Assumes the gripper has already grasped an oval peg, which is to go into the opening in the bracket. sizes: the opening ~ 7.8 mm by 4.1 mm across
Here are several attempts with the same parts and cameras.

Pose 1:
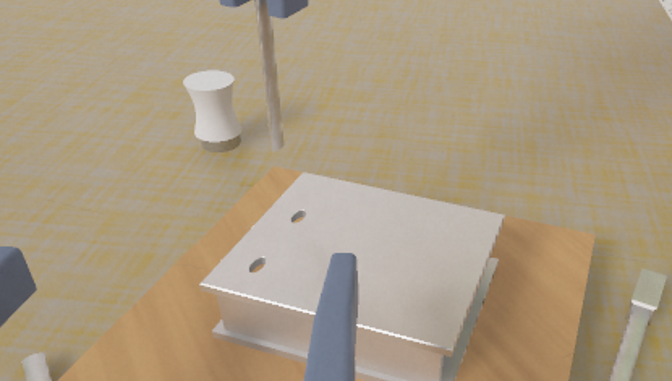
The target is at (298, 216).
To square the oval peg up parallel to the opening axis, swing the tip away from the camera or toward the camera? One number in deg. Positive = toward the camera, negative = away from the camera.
-2.2
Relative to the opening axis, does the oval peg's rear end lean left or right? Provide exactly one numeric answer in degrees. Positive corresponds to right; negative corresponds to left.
1.3
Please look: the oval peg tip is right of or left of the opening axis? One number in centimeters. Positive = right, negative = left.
-0.41
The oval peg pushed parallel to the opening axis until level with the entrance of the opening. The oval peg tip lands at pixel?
(284, 203)
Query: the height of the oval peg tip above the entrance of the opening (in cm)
2.26 cm

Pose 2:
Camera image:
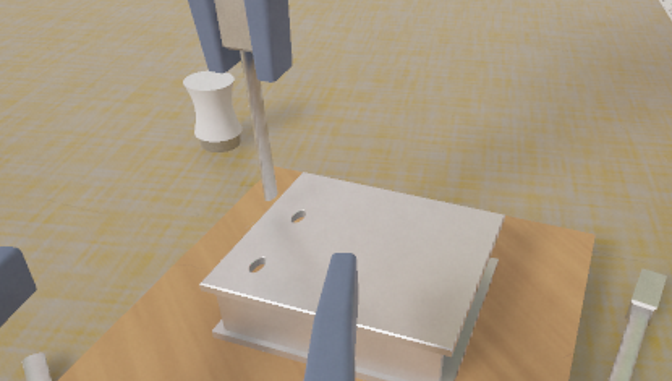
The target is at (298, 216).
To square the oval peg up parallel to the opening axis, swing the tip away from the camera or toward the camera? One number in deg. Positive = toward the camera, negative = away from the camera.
-2.0
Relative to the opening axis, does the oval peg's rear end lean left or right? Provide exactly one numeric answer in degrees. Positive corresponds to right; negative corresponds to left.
-0.7
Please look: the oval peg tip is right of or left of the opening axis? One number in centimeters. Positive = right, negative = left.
-0.83
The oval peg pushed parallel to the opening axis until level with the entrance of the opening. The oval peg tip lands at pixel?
(273, 208)
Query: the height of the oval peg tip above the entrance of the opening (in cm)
0.53 cm

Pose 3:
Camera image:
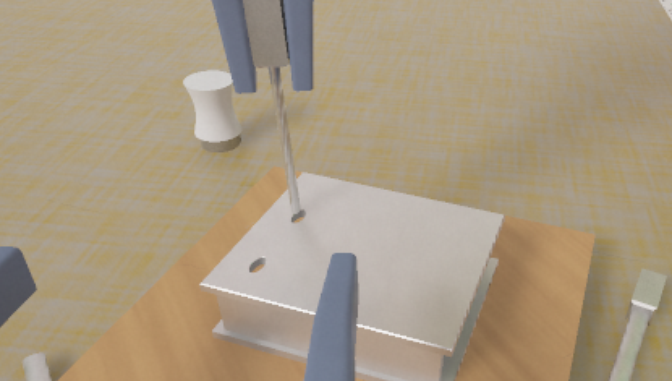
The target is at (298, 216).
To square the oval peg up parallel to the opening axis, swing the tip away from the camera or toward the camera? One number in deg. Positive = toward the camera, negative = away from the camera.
-1.0
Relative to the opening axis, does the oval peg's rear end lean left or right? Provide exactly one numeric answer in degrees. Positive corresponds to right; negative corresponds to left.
-1.8
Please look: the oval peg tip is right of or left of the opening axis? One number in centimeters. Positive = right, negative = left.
-0.06
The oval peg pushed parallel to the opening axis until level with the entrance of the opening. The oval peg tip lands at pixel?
(296, 213)
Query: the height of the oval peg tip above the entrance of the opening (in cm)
0.22 cm

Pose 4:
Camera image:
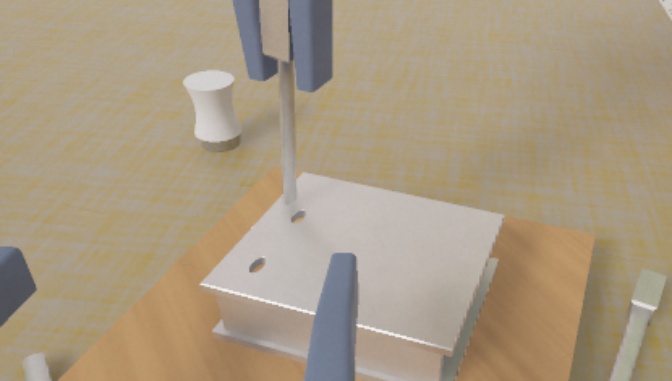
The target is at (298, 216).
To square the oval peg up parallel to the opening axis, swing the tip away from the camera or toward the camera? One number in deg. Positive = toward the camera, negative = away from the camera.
-0.3
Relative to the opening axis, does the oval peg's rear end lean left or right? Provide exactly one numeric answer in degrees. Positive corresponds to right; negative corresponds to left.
4.4
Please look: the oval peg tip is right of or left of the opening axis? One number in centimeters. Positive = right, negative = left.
-0.23
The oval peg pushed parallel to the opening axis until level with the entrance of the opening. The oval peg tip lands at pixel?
(290, 205)
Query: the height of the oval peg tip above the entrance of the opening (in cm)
0.22 cm
